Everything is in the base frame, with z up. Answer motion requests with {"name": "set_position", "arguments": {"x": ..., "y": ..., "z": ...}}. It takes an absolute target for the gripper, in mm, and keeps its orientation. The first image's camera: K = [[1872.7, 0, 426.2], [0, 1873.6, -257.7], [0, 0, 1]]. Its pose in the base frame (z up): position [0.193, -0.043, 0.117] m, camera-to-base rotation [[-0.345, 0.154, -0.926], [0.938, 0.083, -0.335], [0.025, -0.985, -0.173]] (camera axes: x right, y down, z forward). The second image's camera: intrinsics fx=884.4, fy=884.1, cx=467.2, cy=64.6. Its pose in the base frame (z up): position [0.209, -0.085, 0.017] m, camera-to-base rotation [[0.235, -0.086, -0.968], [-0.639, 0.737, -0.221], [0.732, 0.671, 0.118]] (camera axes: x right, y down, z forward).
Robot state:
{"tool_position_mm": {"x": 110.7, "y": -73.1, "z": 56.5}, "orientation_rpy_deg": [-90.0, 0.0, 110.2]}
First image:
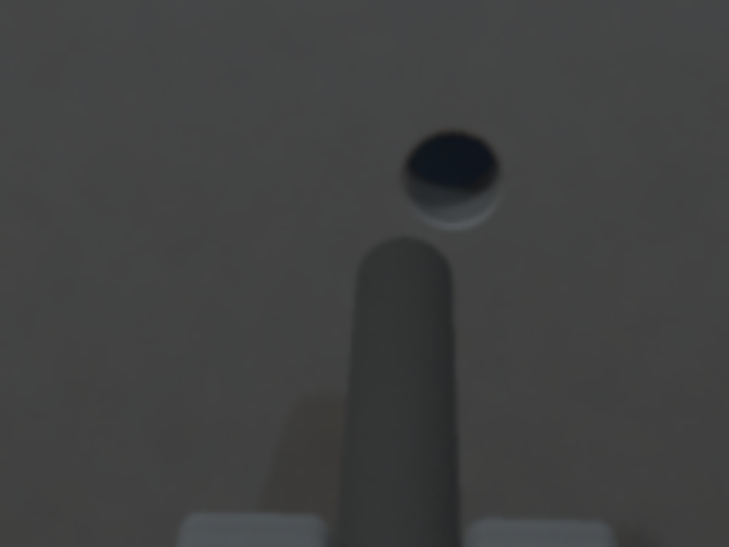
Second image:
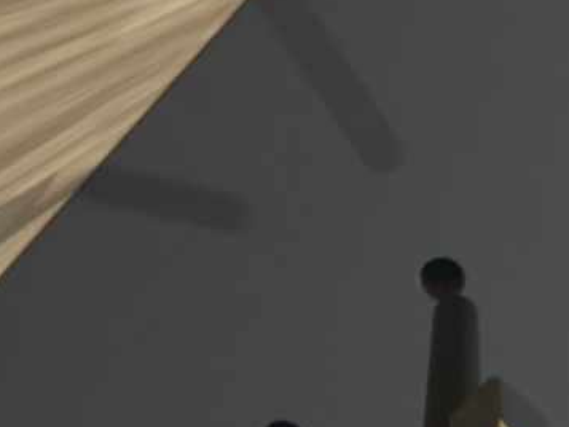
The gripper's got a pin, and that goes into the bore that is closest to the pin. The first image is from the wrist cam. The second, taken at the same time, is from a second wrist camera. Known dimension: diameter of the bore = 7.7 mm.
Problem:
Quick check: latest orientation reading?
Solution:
[-90.0, 0.0, 110.2]
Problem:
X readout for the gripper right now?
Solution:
110.7
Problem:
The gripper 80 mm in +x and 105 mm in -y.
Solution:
{"name": "set_position", "arguments": {"x": 190.7, "y": -178.1, "z": 56.5}}
